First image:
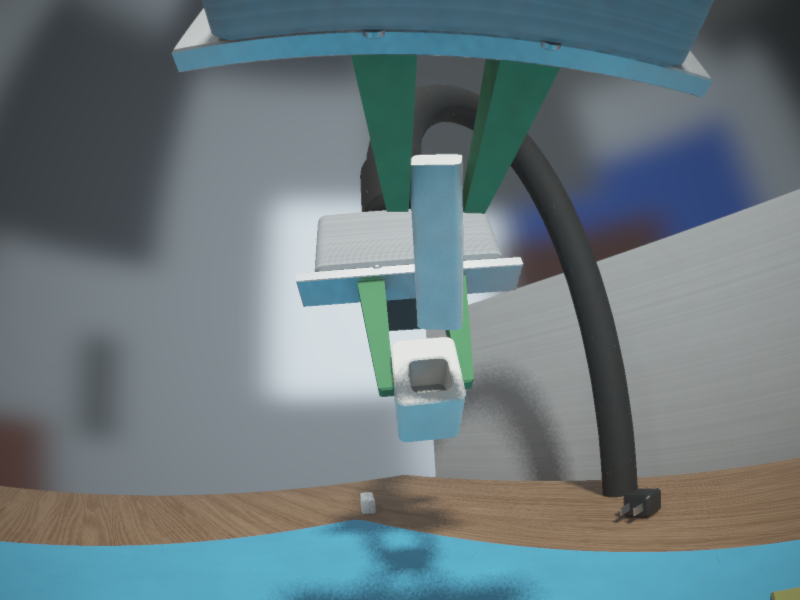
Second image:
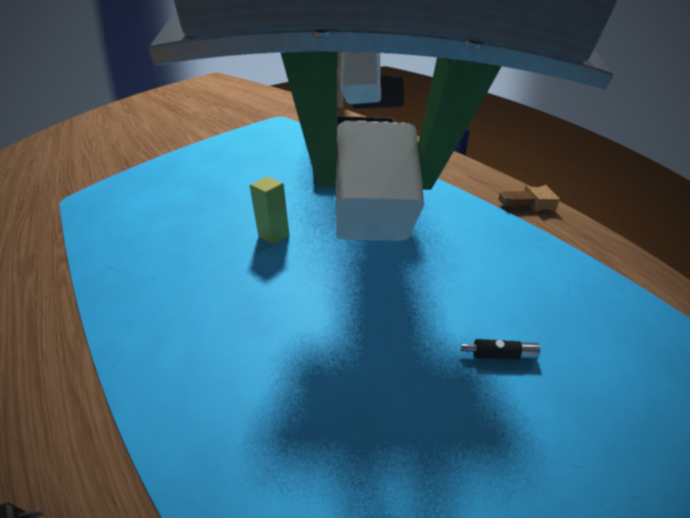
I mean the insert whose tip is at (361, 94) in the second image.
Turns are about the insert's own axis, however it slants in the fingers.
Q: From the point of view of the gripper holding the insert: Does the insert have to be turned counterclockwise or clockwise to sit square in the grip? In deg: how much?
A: counterclockwise, 10 deg
